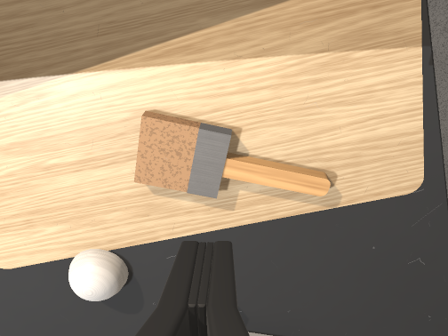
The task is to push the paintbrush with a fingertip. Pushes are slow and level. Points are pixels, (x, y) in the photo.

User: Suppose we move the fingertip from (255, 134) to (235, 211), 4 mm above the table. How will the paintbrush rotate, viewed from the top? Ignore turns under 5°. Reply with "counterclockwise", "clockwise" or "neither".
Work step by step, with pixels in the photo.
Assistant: In the photo, it goes mostly down.
The center of mass is at (214, 162).
The push's line passes right of the center of mass.
Pushing down, right of the center of mass, turns it clockwise.
Answer: clockwise
